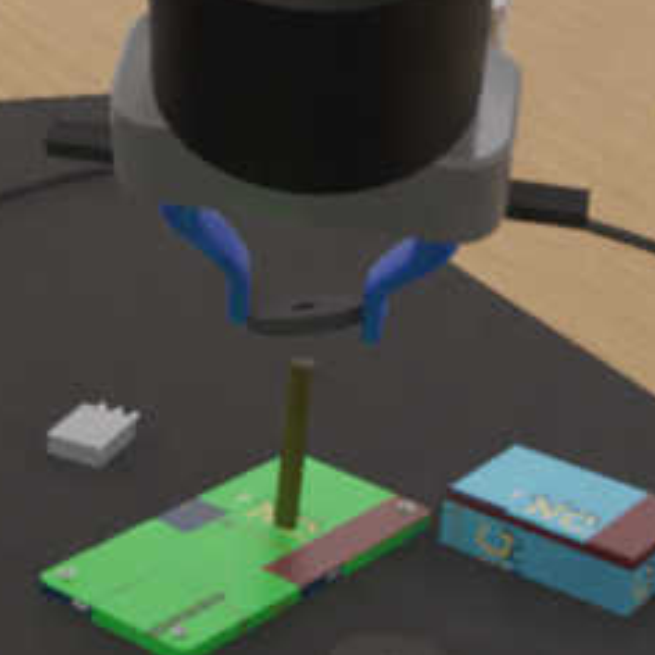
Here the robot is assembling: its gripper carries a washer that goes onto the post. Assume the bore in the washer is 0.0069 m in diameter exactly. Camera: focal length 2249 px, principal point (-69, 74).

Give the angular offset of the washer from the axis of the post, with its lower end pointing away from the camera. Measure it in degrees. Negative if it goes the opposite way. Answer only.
-10
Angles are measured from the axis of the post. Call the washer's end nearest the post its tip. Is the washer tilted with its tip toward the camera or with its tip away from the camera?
It's tilted 10° with its tip toward the camera.
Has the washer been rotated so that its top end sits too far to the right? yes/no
no
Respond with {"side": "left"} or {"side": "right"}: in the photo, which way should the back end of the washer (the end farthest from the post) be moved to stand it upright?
{"side": "right"}
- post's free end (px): (303, 362)
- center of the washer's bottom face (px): (306, 323)
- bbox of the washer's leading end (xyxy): [248, 310, 365, 336]
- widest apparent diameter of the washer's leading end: 118 px
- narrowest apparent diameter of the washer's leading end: 23 px
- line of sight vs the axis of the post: 67°
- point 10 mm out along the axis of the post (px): (307, 325)
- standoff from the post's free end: 9.6 mm
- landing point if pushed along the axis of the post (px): (302, 357)
